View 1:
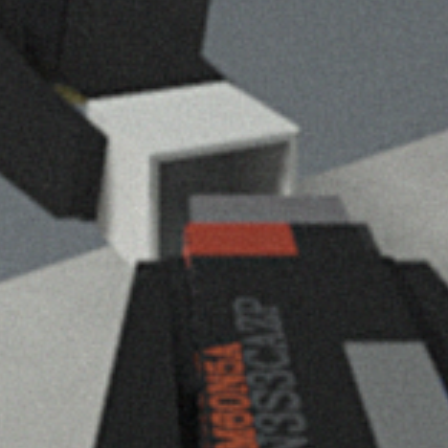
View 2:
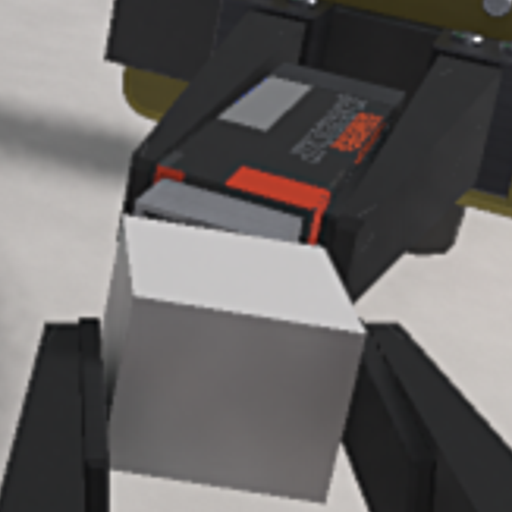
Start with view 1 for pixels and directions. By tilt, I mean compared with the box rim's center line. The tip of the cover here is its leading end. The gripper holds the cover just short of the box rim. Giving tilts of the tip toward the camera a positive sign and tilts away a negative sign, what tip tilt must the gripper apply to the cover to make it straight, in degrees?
+6°
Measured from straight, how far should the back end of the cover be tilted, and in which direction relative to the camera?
6°, away from the camera
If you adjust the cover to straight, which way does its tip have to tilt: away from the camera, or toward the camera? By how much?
Toward the camera, 6 degrees
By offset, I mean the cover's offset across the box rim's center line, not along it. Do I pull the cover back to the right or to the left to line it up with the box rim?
right
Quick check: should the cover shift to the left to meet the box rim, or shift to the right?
It should shift to the right.
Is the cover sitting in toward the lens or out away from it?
in
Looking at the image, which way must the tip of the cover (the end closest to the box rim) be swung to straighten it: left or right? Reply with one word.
left
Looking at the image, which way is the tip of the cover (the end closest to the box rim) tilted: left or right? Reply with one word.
right
